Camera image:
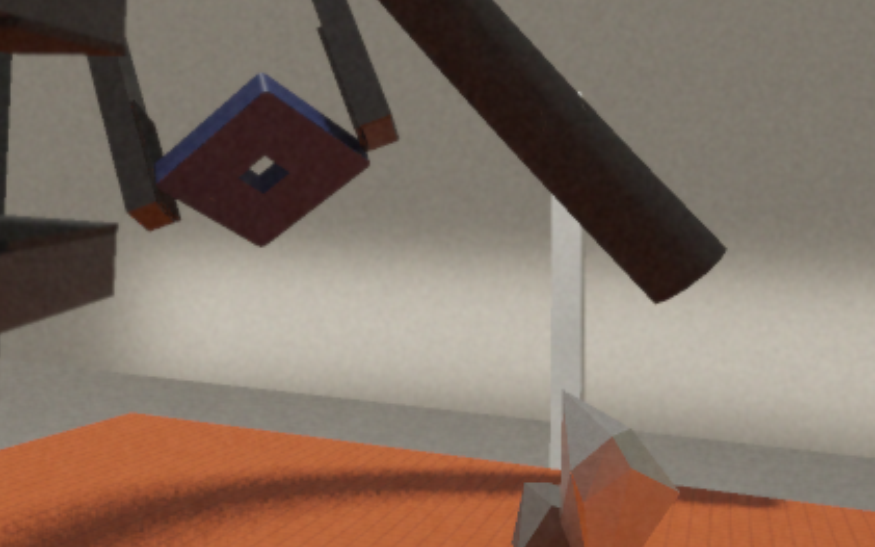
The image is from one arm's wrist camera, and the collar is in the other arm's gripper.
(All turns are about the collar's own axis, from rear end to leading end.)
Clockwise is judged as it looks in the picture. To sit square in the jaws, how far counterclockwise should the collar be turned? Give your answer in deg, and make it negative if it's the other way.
-25
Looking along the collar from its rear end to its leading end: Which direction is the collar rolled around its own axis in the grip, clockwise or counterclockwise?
Clockwise
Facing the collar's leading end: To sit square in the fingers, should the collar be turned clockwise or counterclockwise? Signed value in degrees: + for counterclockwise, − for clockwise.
-25
